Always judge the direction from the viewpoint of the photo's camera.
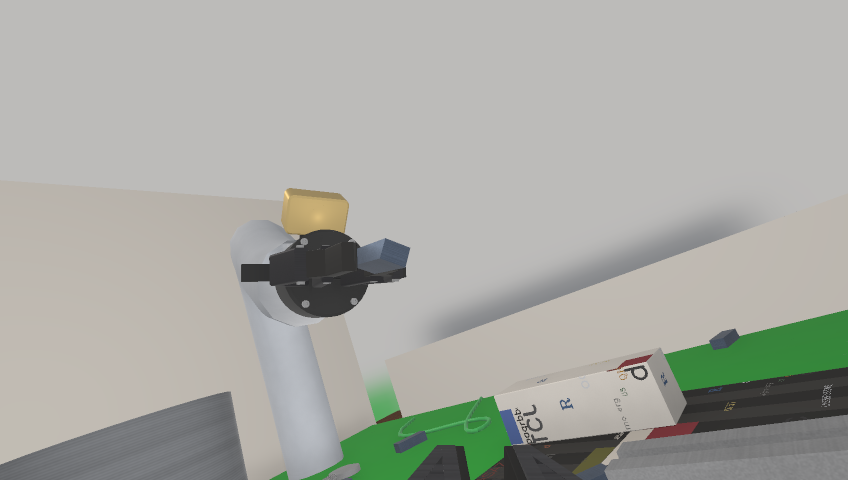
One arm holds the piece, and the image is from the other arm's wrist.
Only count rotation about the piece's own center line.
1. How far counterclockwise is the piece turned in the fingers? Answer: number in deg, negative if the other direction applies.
-19
